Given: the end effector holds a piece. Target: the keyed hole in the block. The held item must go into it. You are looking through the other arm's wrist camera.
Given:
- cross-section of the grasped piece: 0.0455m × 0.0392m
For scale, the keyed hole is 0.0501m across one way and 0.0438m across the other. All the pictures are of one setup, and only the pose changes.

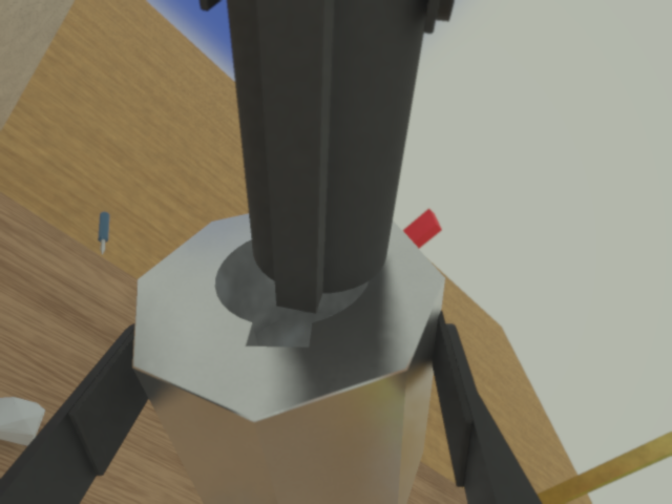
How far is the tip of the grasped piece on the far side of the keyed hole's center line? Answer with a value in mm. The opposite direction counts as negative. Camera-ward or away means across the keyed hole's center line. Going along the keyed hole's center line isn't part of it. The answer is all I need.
7
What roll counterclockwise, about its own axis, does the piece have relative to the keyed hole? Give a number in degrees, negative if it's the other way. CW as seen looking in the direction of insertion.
-9
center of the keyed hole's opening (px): (293, 269)
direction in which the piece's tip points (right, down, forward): [-0.05, 0.76, 0.65]

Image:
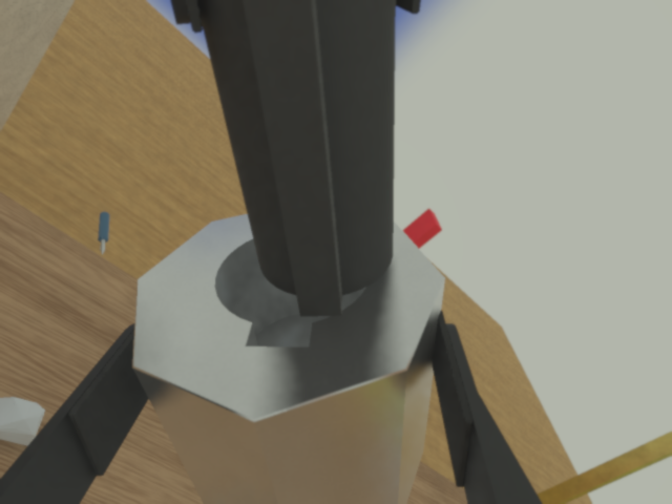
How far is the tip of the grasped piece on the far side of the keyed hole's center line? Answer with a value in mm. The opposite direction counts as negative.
6
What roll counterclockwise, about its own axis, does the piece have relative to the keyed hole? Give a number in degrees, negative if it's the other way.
1
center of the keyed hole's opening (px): (293, 269)
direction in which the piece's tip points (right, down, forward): [0.08, 0.79, 0.61]

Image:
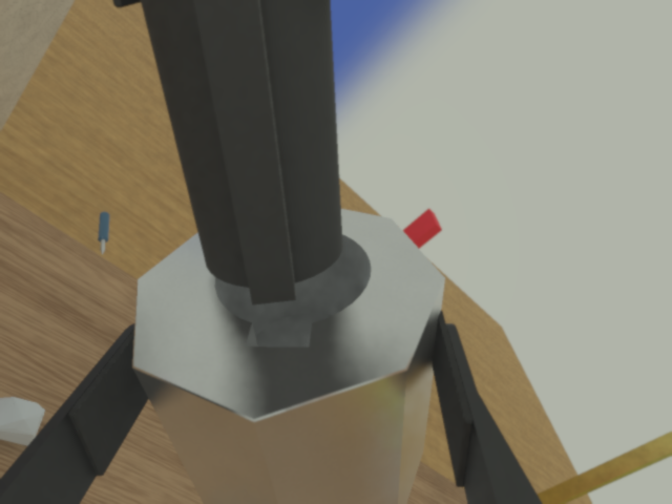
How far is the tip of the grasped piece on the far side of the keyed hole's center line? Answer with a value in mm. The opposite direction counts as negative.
6
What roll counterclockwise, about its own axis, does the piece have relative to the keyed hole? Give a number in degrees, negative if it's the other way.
10
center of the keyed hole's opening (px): (293, 269)
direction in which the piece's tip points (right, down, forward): [0.05, 0.86, 0.51]

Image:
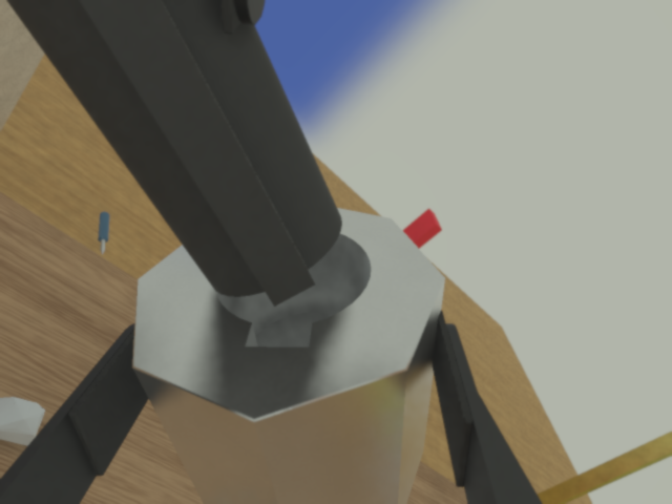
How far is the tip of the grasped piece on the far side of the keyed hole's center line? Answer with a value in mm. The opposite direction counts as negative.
1
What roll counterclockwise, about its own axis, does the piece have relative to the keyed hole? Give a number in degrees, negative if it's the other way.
22
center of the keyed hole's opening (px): (293, 269)
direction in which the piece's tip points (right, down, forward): [0.37, 0.77, 0.51]

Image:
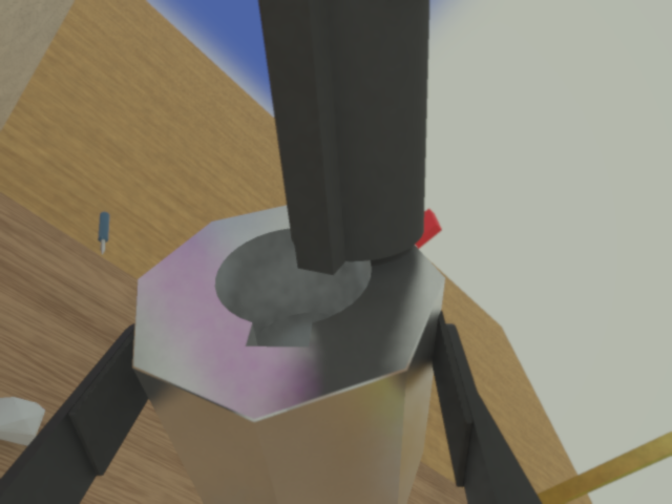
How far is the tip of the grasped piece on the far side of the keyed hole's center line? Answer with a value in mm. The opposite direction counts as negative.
10
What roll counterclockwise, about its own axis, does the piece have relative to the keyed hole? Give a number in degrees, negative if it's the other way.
-22
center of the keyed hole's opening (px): (293, 269)
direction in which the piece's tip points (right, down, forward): [0.08, 0.88, 0.47]

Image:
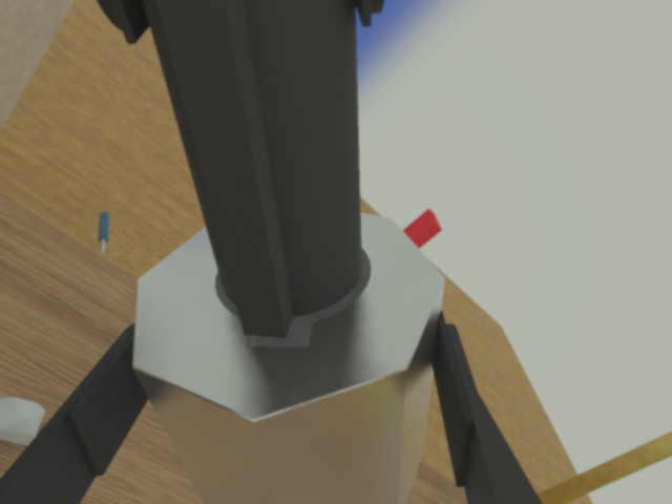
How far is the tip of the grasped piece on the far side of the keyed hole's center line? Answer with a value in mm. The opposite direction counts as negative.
0
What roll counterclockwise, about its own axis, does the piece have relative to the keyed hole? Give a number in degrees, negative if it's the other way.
-6
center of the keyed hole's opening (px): (293, 269)
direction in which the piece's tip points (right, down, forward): [0.06, 0.81, 0.58]

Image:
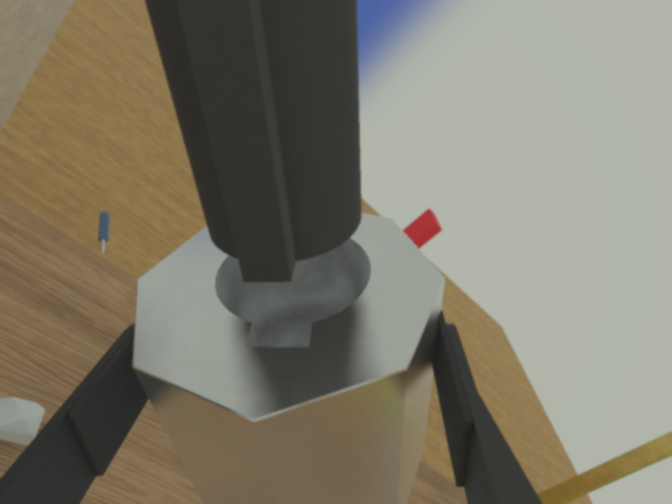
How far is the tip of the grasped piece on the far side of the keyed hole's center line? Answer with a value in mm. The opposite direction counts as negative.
0
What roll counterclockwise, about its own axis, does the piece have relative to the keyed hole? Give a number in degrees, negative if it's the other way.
0
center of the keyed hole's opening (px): (293, 269)
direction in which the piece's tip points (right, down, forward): [0.06, 0.81, 0.58]

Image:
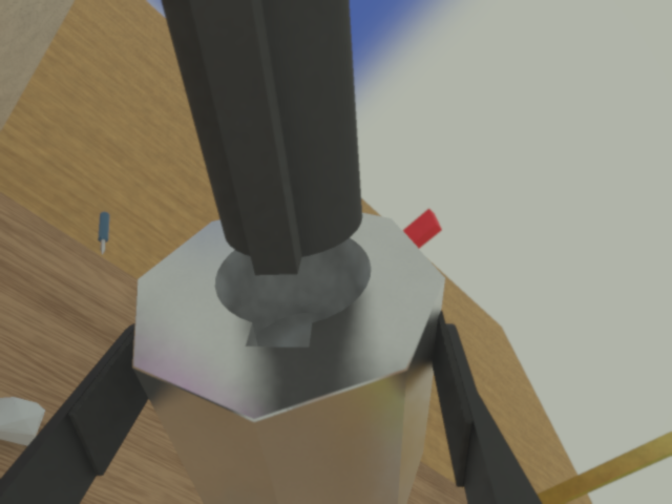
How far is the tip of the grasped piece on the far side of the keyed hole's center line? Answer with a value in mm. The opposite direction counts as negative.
8
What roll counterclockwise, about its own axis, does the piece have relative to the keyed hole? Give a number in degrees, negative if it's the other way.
-1
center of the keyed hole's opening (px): (293, 269)
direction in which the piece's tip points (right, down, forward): [0.09, 0.84, 0.54]
